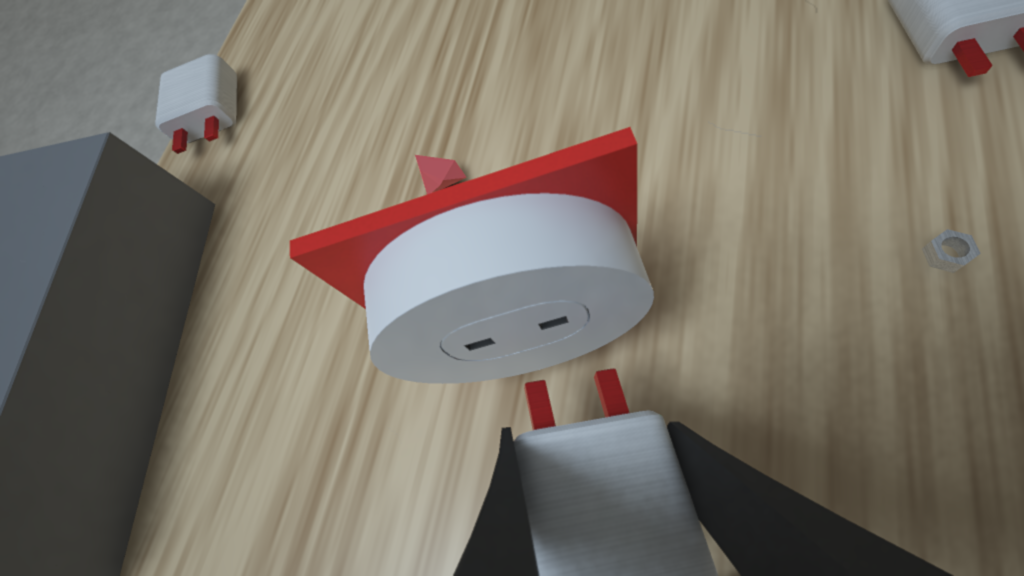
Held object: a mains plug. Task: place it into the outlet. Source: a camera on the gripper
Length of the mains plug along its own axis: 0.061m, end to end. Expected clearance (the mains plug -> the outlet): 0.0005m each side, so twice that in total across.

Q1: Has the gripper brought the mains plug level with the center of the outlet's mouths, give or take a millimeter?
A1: No
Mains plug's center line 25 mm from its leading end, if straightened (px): (592, 461)

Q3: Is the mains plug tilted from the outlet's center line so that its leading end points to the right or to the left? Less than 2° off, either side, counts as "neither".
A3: neither

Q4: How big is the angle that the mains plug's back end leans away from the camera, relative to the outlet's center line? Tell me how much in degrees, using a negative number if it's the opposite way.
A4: -6

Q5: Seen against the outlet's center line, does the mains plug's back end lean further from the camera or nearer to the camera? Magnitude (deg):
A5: Nearer, 6°
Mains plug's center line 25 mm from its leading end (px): (591, 460)

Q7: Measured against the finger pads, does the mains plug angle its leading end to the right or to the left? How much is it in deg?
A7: Left, 8°

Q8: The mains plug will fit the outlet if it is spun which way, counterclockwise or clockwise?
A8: counterclockwise

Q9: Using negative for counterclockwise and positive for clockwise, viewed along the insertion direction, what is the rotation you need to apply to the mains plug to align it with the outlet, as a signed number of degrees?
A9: -17°

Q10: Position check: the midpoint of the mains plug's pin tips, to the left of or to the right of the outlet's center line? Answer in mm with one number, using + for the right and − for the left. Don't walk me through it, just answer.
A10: 12

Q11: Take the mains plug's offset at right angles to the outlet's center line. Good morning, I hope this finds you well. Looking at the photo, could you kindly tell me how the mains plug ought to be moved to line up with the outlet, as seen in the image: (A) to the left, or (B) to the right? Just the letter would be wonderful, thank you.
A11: A
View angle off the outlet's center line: 70°

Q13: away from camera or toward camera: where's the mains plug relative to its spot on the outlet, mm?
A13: away from camera, 17 mm

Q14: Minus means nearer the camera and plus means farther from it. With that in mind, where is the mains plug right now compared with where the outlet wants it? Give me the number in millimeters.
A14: +17 mm
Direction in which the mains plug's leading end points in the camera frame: [-0.18, -0.84, 0.52]

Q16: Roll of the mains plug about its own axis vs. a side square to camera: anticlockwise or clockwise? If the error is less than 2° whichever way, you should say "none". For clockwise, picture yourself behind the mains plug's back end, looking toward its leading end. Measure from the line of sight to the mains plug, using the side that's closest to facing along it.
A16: Clockwise
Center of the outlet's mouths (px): (516, 333)
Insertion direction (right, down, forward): [-0.21, -0.88, 0.43]
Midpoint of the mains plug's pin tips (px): (569, 377)
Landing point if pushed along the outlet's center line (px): (560, 341)
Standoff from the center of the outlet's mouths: 12 mm
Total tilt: 6°
